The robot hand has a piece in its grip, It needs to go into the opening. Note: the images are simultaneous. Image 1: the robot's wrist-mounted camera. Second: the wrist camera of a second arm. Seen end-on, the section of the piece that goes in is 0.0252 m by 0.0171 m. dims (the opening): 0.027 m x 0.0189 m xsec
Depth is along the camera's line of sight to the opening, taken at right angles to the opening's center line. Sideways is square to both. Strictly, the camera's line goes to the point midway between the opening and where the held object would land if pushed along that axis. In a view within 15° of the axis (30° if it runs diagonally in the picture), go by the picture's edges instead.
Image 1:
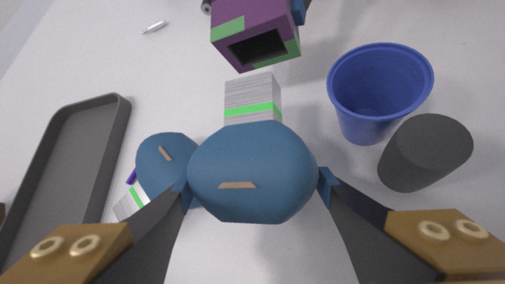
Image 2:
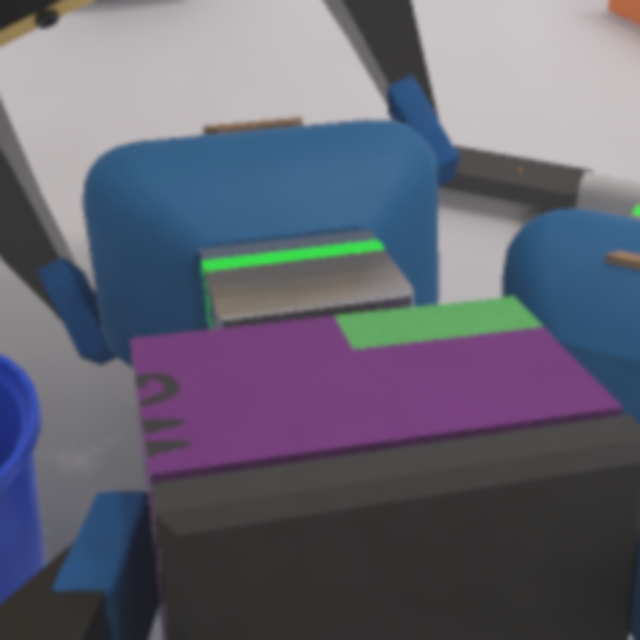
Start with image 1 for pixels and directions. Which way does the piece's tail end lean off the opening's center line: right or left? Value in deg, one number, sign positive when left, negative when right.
1.3
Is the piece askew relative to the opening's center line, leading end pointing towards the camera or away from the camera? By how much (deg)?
1.3° towards
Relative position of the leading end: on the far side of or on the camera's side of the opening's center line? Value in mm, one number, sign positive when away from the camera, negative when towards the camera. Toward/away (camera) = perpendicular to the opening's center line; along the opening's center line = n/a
0.9
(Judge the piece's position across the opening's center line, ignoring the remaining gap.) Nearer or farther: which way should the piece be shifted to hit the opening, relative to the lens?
Nearer
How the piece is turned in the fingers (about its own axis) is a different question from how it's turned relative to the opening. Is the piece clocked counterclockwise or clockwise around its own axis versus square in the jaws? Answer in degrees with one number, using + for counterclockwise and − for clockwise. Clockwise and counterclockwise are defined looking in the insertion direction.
21.8
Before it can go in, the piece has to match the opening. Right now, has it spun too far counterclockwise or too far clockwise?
clockwise
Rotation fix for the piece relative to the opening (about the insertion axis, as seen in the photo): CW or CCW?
CCW
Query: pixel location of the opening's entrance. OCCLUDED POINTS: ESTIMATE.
(258, 49)
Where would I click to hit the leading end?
(253, 83)
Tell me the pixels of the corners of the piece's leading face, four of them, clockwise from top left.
(226, 80), (270, 70), (279, 85), (239, 93)
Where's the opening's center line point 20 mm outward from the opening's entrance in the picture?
(259, 81)
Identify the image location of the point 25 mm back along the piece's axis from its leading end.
(253, 127)
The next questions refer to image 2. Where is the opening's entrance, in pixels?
(332, 449)
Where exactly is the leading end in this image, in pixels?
(322, 365)
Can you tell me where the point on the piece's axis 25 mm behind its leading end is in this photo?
(290, 294)
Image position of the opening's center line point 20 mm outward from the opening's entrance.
(297, 371)
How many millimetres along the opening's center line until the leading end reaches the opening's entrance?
20.0 mm
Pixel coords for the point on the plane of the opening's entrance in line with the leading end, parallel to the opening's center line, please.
(361, 443)
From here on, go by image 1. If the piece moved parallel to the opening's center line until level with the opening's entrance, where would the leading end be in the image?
(252, 51)
